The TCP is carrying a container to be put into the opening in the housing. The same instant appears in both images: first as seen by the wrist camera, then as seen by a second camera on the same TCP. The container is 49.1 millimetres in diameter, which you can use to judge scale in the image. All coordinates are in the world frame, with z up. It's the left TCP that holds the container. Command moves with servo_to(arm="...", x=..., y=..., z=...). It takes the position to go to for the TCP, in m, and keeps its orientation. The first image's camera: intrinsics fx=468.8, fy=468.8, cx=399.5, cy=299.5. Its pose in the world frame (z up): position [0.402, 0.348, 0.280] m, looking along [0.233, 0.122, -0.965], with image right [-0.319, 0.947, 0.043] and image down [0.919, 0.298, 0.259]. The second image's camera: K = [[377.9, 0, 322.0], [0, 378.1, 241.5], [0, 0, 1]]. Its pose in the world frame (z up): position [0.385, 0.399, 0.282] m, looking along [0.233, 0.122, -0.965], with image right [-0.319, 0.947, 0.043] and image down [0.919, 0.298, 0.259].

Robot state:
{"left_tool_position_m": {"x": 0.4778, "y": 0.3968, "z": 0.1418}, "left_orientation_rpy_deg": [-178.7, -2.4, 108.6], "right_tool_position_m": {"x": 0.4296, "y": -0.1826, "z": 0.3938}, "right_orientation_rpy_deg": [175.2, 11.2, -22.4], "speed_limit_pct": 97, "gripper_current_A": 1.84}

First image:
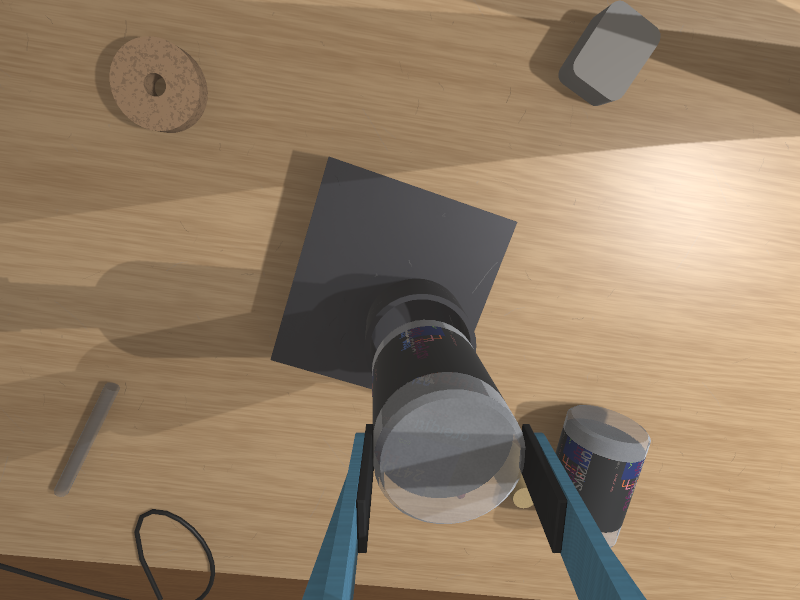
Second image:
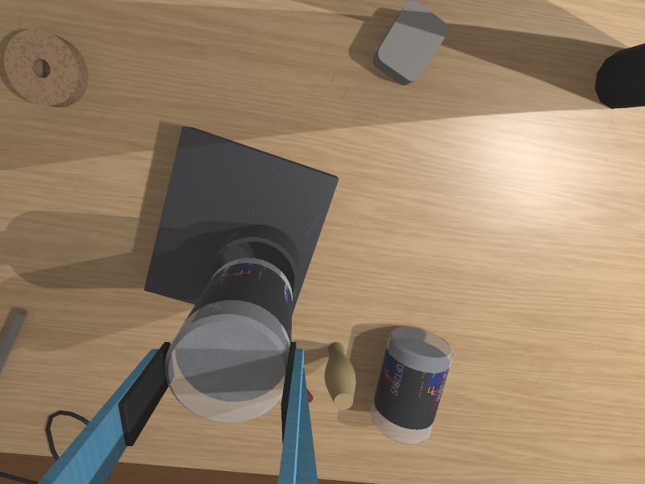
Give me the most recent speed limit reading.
97%
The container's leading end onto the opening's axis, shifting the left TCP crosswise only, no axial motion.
servo_to(arm="left", x=0.4748, y=0.3956, z=0.1418)
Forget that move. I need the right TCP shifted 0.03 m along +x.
servo_to(arm="right", x=0.4596, y=-0.1826, z=0.3938)
